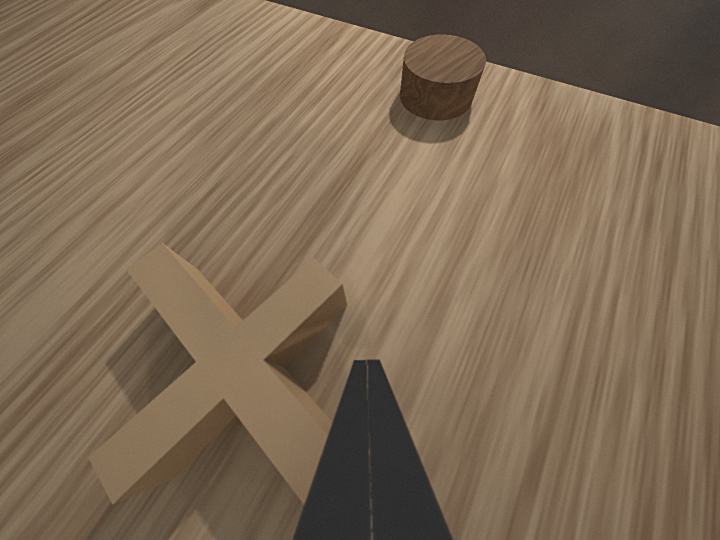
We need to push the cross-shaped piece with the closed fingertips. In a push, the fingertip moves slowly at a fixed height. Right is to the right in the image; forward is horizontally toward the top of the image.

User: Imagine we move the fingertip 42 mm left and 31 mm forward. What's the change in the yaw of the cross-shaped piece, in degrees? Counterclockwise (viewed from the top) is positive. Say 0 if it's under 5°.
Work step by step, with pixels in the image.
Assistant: The push goes from [367, 365] to [278, 297].
In the image, it goes mostly left.
The center of mass is at [245, 365]. Projected to the push's height, it's at [251, 366].
The push's line passes above the center of mass.
Pushing left, above the center of mass, turns it counterclockwise.
Answer: 26

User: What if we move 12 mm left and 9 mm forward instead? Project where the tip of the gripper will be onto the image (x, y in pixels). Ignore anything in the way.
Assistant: [339, 345]

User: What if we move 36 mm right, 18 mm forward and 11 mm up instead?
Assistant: [450, 316]

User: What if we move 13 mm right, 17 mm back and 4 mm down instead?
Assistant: [399, 408]

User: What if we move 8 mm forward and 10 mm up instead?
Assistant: [366, 341]
